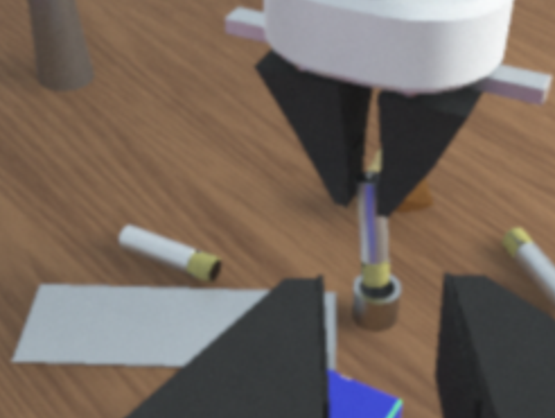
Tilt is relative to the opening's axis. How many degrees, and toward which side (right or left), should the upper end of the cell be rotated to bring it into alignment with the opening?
6° to the right
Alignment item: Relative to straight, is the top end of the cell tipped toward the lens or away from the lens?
The top end is tipped 8° away from the lens.
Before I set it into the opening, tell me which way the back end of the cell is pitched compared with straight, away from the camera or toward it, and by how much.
Away from the camera by 8°
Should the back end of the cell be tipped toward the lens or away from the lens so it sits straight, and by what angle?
Toward the lens, 8°
